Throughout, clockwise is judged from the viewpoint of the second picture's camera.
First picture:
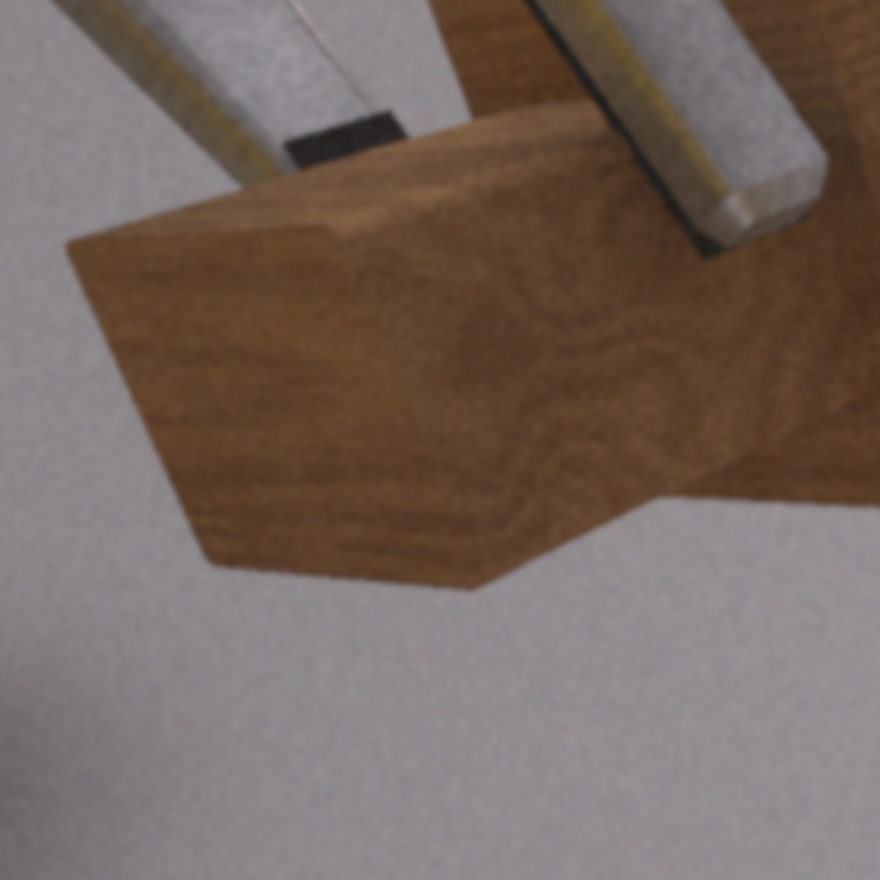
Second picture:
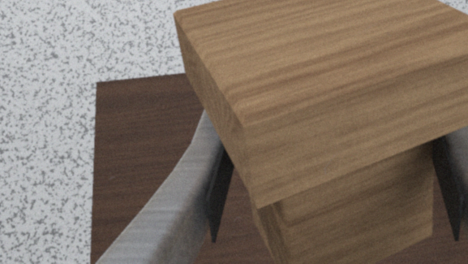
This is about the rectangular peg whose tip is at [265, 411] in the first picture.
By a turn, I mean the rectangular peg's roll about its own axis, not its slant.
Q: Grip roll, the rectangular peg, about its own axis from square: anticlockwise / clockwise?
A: Anticlockwise
